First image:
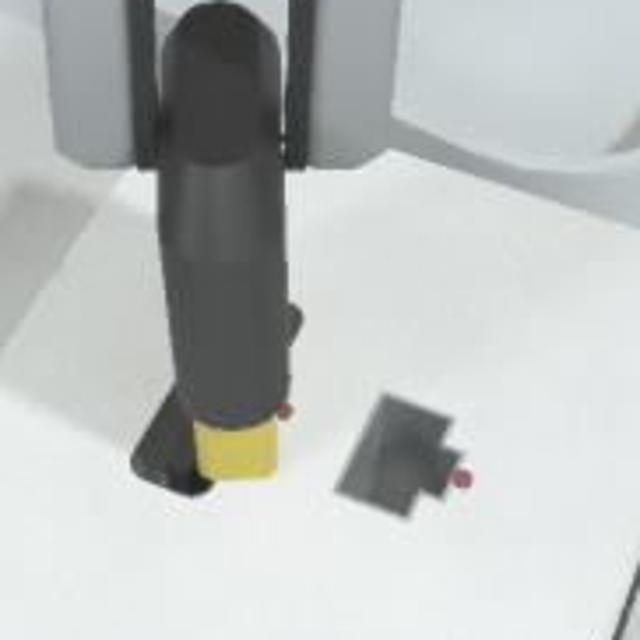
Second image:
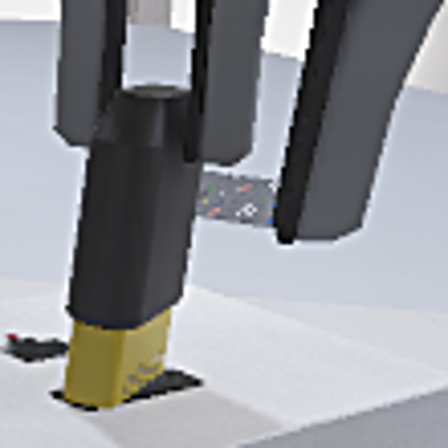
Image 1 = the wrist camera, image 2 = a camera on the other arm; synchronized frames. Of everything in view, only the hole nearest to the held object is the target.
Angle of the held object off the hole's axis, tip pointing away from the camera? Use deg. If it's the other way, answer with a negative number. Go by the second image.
-1

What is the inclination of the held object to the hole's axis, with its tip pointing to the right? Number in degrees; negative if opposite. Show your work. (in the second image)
Tip at (114, 383)
30 mm back along its center line: (144, 176)
If it were straight, that would be at (136, 176)
The difference has a component of 8.6 px to the right
At about 7.33 px/mm, that's 8.6 / 7.33 = 1.2 mm
Its back end leans asin(1.2 / 30) = 2° that way, so its tip points to the left
Answer: -2

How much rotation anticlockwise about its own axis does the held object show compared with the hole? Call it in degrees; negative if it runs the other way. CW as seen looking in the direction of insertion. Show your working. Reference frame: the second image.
Across its tip, its midline runs from (89, 377) to (140, 390)
Matched to the hole, that would run from (95, 375) to (133, 392)
So it's rolled about 25° anticlockwise
Answer: 25

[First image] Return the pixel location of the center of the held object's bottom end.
(237, 373)

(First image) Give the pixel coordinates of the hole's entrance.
(219, 387)

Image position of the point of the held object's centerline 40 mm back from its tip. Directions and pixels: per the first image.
(218, 97)

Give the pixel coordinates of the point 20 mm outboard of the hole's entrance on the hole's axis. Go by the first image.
(215, 257)

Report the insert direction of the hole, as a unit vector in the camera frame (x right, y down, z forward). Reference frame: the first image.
[0.02, 0.68, 0.73]

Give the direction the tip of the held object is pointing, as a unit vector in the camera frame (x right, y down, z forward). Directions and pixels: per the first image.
[0.05, 0.65, 0.76]

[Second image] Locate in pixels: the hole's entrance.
(129, 388)

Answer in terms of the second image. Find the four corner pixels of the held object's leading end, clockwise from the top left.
(57, 398), (117, 358), (166, 370), (111, 412)

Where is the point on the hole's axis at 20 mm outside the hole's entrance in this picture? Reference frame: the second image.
(143, 252)

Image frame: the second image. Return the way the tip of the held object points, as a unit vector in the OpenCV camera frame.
[-0.12, 0.97, 0.21]

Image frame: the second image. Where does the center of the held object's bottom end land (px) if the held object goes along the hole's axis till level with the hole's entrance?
(114, 388)

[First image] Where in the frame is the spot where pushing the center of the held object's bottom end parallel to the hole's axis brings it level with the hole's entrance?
(237, 377)

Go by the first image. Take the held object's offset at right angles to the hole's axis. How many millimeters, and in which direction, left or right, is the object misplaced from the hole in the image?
1.8 mm, right

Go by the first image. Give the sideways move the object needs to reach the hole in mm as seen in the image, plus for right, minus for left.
-1.8 mm

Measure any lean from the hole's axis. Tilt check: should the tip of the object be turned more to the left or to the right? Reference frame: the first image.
left

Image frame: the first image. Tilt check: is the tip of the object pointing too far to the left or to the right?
right
